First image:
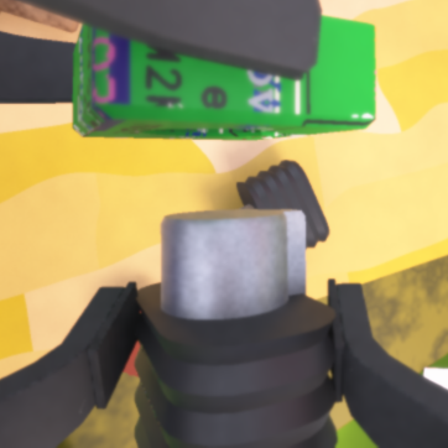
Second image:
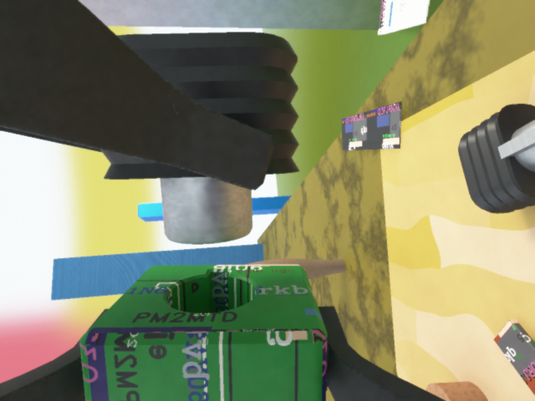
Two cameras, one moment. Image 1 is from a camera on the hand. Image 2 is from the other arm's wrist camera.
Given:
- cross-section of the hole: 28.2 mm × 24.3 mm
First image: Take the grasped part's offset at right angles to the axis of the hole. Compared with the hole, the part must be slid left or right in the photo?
Left
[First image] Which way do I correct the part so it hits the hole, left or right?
left
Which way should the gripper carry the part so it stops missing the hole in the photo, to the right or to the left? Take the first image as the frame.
It should carry it to the left.
